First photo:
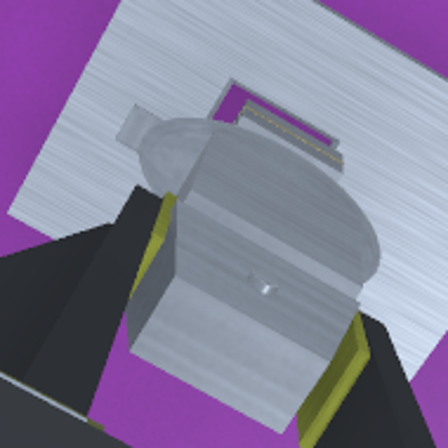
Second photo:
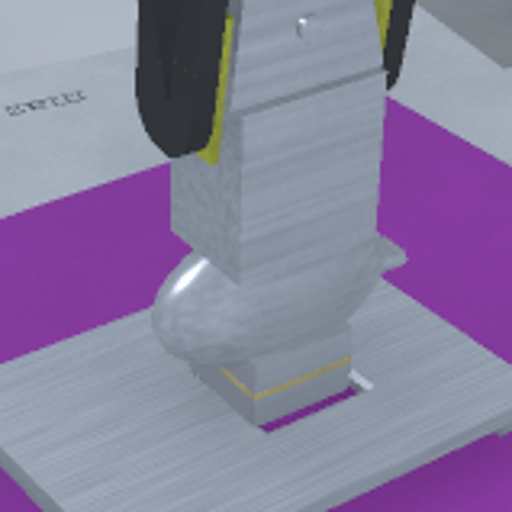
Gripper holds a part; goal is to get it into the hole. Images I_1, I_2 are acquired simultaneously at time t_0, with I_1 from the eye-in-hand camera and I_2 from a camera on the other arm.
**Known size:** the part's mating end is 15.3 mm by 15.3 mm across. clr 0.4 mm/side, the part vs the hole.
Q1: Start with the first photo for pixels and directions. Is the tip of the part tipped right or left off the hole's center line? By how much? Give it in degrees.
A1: 0°
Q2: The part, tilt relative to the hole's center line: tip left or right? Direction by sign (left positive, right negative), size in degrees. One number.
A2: 0
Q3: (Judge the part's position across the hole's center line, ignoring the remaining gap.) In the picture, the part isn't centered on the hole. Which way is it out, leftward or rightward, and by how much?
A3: Rightward, 2 mm
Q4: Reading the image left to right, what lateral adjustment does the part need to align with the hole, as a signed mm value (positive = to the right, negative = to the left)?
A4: -2 mm
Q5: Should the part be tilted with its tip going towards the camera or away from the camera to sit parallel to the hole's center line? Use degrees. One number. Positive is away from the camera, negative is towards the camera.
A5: -4
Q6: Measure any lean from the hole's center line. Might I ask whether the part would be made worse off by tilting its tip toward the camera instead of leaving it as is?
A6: No
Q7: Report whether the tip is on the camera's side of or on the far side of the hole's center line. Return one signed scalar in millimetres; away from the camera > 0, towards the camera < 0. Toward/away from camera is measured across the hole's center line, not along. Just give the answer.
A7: 1
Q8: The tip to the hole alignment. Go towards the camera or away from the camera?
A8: towards
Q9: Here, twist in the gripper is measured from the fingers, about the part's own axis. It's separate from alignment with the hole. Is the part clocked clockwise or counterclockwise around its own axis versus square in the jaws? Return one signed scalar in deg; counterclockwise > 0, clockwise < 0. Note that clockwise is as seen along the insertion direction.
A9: 0
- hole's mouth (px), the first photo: [254, 161]
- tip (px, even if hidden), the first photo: [268, 170]
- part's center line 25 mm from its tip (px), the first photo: [255, 229]
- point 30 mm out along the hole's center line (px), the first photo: [232, 246]
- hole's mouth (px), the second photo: [282, 379]
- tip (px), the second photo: [268, 380]
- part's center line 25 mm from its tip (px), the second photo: [273, 220]
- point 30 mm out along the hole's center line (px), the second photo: [278, 180]
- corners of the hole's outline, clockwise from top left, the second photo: [198, 372], [295, 332], [367, 385], [267, 429]
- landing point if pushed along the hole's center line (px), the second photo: [268, 385]
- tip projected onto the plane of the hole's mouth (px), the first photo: [268, 169]
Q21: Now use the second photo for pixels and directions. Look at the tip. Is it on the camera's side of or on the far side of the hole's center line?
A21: camera's side
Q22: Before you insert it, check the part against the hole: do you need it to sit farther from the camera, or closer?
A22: Farther
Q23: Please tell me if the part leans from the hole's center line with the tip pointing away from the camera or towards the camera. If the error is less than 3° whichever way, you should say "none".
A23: none
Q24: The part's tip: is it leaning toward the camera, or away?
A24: away
